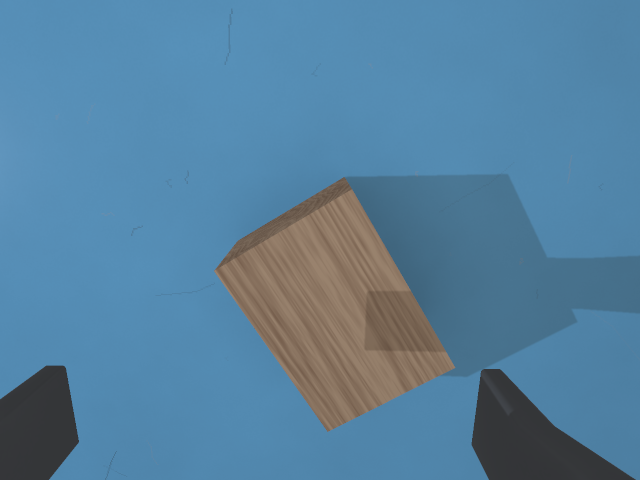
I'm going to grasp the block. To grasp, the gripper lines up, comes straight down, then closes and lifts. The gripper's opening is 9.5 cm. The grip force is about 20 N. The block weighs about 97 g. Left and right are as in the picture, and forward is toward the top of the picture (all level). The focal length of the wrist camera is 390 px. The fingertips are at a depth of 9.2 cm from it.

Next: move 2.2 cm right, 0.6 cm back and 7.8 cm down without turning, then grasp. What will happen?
It's held firmly, and lifts cleanly.

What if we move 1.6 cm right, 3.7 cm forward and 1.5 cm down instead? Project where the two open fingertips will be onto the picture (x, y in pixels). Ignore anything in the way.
(151, 239) and (532, 242)

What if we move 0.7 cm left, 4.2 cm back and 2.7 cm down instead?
(121, 459) and (409, 461)

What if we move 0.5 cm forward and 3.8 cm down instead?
(141, 315) and (432, 318)
